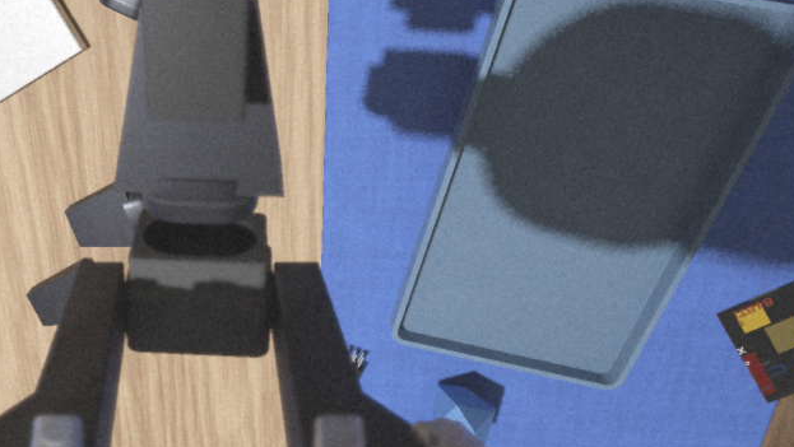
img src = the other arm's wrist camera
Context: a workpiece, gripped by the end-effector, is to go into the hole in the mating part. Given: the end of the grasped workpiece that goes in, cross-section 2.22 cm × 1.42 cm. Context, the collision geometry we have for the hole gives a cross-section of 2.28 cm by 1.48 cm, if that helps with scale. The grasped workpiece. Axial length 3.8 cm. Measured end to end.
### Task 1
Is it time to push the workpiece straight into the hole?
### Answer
Yes. It's lined up and straight, so push it straight in.
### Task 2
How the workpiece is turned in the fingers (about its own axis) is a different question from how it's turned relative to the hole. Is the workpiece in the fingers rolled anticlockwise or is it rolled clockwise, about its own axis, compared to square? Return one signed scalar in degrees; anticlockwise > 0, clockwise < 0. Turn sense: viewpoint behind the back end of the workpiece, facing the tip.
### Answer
0
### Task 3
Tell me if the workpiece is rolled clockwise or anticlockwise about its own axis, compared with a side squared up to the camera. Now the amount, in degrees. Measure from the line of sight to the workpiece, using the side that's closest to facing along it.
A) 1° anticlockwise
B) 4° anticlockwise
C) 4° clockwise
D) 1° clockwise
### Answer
C
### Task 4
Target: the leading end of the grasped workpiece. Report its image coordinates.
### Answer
(200, 204)
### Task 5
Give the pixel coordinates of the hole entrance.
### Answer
(200, 234)
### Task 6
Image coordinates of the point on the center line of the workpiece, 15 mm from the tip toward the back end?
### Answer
(200, 133)
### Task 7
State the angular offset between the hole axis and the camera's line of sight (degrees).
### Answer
56°
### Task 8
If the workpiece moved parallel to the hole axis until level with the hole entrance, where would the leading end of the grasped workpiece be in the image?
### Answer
(200, 234)
